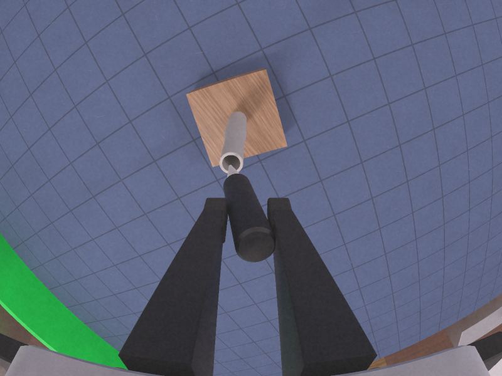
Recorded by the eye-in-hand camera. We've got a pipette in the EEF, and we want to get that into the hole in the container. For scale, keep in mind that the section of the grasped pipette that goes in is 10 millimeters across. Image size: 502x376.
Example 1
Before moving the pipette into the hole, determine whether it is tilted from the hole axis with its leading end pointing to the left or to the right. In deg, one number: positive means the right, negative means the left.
-8
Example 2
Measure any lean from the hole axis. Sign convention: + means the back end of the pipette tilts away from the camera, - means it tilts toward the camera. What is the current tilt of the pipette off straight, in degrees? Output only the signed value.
-7
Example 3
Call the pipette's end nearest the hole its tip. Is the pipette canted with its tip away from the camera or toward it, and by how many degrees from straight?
Tip away from the camera, 7°
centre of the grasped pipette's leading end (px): [230, 166]
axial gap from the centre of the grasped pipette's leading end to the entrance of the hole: 0.7 cm
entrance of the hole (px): [231, 163]
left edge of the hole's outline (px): [222, 162]
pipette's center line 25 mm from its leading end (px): [234, 180]
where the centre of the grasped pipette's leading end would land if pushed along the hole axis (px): [231, 162]
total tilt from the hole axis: 10°
